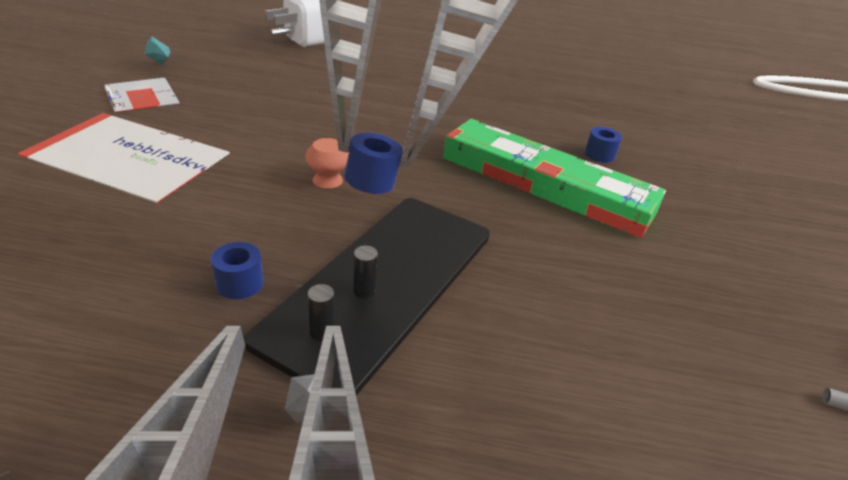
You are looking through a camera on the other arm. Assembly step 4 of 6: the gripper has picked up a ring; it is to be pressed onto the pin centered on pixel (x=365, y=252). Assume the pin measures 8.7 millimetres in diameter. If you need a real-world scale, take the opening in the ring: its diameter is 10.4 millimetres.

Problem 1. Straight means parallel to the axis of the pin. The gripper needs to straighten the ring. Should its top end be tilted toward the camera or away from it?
toward

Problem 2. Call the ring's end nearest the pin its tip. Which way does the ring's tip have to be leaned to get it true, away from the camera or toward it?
Away

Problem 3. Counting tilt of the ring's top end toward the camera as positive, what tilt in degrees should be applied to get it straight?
2.7°

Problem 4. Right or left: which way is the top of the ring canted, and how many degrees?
Right, 9.2 degrees

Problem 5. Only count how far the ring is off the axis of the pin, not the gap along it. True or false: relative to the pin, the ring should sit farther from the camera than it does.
False

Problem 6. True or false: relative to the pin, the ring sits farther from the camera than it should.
True
